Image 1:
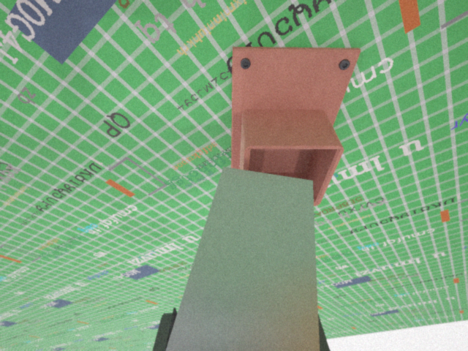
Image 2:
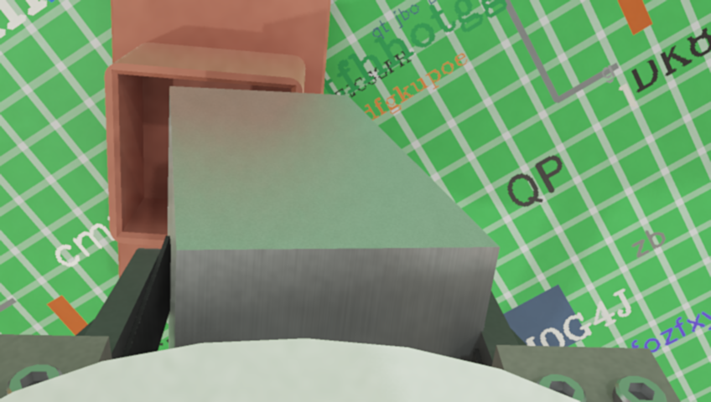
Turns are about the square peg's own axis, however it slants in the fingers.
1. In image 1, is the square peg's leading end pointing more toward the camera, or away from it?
Away
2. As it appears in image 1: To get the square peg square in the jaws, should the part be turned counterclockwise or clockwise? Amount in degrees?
Counterclockwise, 3°
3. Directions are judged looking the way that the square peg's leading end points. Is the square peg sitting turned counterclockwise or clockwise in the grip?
Clockwise
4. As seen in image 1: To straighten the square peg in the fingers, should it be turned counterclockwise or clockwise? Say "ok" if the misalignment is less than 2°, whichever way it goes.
Counterclockwise
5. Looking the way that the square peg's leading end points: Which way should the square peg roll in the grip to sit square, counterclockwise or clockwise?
Counterclockwise
